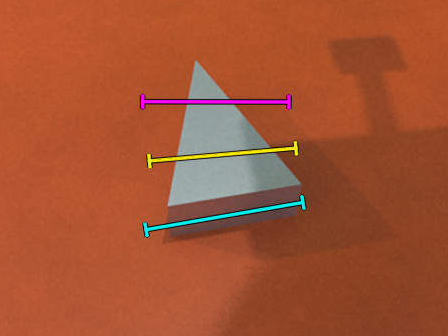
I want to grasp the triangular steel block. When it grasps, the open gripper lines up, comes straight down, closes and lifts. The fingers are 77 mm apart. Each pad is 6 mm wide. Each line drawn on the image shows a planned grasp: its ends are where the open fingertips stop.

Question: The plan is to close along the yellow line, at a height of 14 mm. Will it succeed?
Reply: Yes
